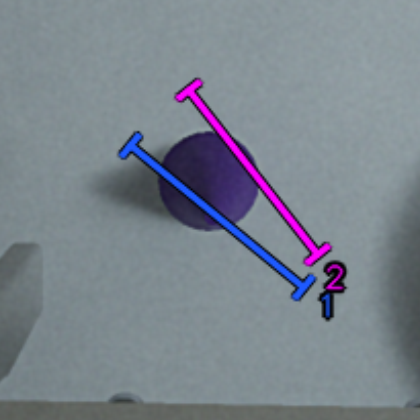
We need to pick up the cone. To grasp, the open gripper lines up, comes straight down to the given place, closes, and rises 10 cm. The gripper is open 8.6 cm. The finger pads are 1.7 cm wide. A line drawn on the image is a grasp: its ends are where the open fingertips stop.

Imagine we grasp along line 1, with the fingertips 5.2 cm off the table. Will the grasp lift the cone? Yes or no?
Yes
